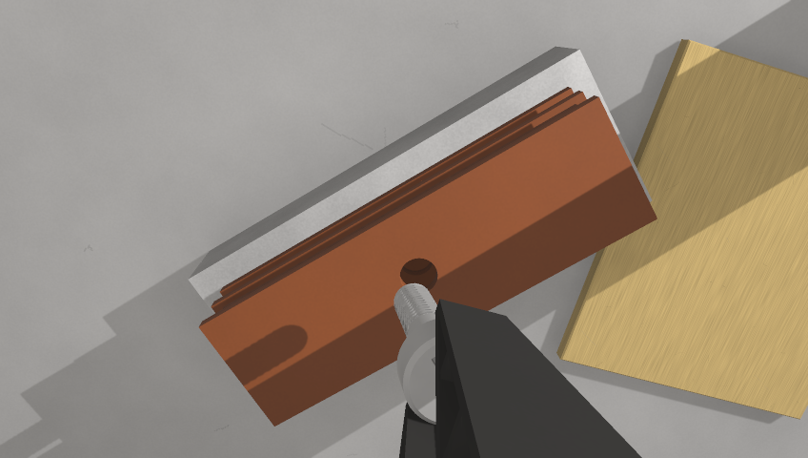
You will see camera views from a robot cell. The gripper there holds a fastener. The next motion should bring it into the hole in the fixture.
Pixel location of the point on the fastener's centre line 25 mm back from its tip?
(431, 338)

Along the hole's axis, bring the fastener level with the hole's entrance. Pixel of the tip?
(408, 268)

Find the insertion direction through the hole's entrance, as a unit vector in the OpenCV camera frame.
[-0.04, -0.30, 0.95]

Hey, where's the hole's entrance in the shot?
(418, 276)

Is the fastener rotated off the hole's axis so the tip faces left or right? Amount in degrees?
Left, 7 degrees

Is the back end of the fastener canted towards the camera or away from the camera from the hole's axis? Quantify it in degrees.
Towards, 4 degrees

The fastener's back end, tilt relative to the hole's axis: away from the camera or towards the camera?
Towards

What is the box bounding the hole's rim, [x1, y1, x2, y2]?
[399, 258, 437, 293]

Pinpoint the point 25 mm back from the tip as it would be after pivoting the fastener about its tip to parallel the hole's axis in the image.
(417, 347)

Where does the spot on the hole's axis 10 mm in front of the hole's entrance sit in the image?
(420, 289)

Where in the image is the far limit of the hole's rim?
(421, 293)

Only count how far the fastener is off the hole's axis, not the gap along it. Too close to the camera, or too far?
Too close.

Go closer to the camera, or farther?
Farther.

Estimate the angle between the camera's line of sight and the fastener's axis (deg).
21 degrees

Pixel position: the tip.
(412, 301)

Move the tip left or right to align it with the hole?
Right

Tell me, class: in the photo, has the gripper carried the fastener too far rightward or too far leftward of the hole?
It has carried it too far leftward.

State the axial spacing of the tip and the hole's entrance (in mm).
23 mm
